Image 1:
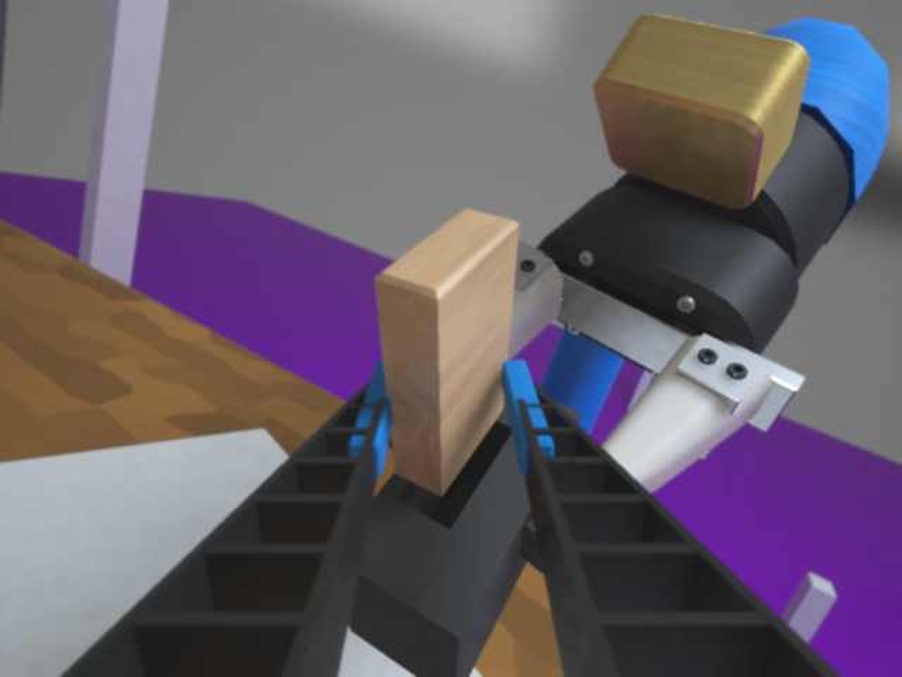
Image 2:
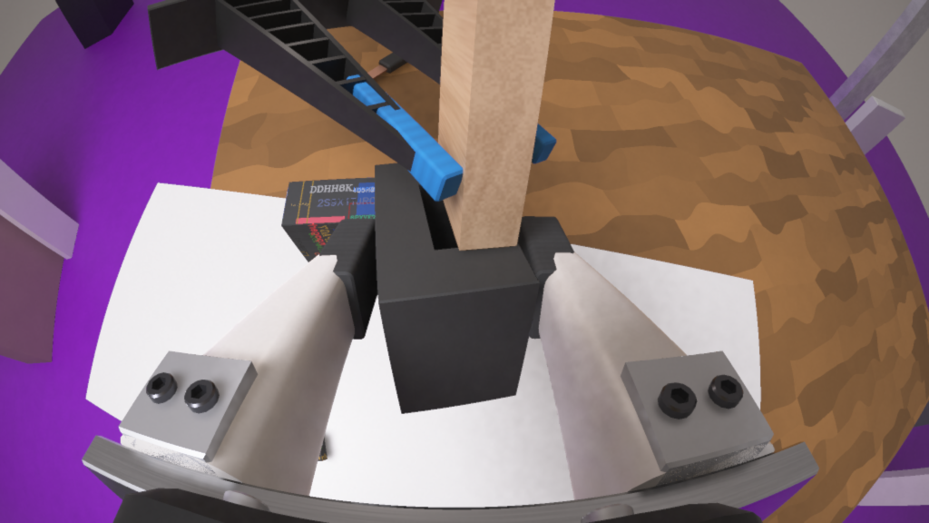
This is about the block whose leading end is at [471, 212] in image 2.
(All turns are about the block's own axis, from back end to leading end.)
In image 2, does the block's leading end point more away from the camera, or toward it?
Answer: Away
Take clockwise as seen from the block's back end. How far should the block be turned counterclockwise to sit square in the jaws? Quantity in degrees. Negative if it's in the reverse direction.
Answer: 31
